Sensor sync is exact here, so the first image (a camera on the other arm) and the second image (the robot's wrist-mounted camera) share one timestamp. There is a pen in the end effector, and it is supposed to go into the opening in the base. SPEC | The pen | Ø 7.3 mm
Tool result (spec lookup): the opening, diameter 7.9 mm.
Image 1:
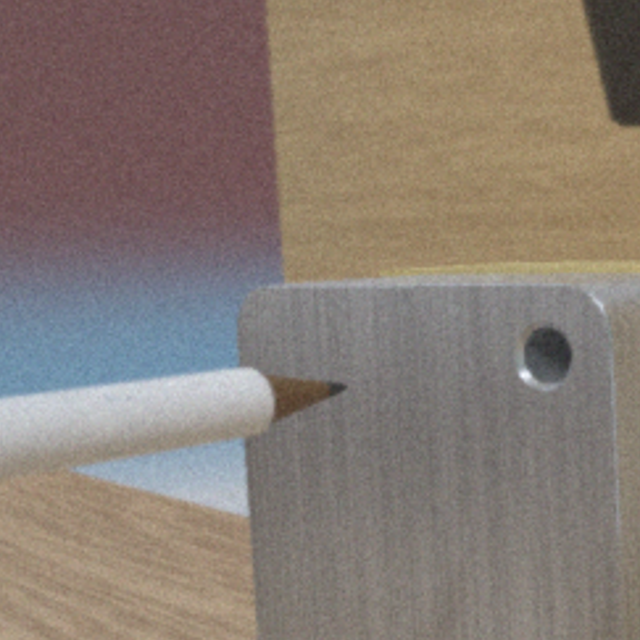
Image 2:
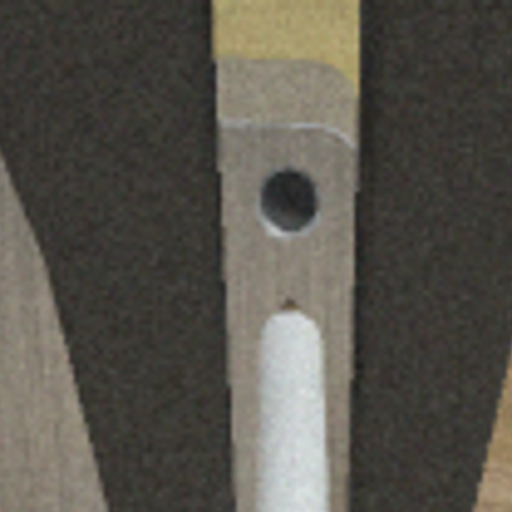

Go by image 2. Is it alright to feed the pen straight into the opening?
Yes. It's lined up and straight, so guide it straight in.
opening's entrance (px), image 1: (543, 356)
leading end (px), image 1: (344, 387)
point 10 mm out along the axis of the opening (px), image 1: (499, 363)
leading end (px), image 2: (290, 300)
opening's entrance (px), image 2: (289, 203)
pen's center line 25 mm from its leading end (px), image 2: (290, 376)
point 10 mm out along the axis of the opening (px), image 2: (289, 226)
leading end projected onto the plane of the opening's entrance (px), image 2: (289, 203)
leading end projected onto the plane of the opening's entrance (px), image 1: (543, 356)
